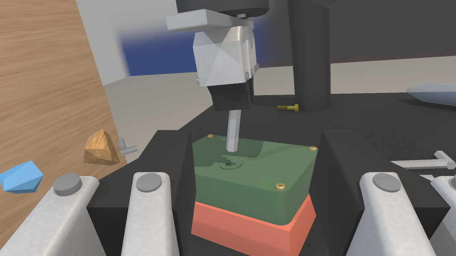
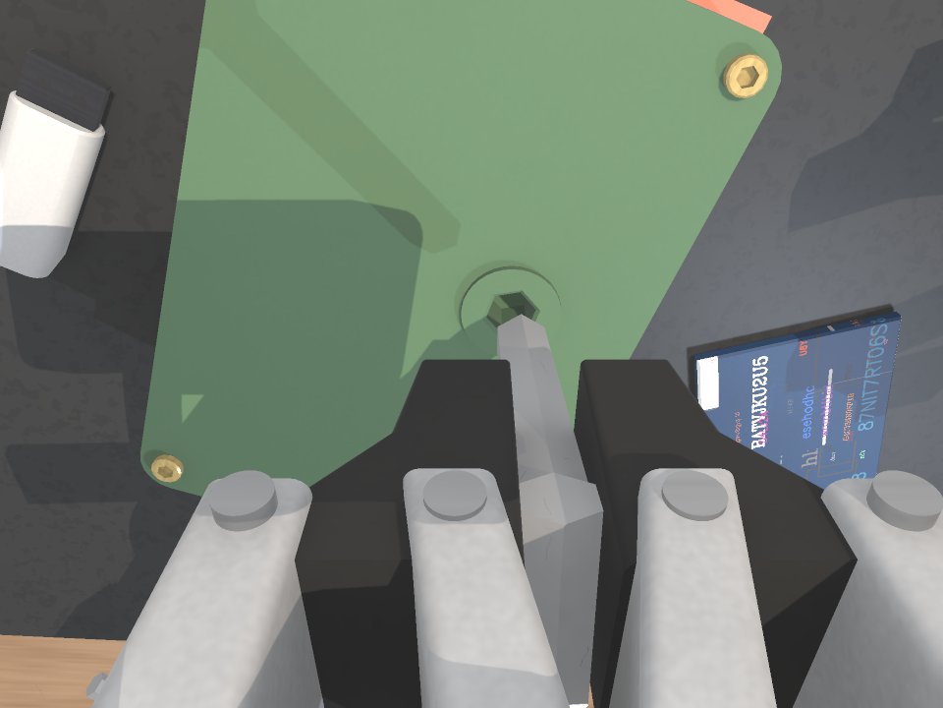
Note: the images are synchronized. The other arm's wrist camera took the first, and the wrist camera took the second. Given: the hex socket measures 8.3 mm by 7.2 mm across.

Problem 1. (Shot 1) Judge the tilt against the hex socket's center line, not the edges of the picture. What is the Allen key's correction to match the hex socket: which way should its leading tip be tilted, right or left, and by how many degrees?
Right, 9 degrees
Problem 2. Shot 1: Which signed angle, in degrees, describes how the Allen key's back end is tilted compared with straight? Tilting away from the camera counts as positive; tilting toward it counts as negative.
-4°
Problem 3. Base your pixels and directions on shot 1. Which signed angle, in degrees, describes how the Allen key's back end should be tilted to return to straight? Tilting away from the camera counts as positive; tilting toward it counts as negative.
+4°
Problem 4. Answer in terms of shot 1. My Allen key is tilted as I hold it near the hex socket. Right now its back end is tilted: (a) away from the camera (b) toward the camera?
b
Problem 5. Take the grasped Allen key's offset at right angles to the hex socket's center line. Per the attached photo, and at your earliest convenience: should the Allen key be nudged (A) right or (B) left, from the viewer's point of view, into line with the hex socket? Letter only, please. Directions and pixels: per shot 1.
B
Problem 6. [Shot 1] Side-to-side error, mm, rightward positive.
1.5 mm
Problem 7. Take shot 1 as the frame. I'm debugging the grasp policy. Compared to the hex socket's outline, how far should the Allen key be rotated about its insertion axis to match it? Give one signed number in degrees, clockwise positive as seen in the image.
20°
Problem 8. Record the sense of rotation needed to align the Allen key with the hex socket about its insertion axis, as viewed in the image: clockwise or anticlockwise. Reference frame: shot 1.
clockwise
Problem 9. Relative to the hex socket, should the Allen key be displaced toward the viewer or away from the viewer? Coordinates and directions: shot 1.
Away from the viewer
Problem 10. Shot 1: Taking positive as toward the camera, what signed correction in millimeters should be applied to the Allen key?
-1.5 mm
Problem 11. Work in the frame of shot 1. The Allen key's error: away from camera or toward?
Toward the camera.
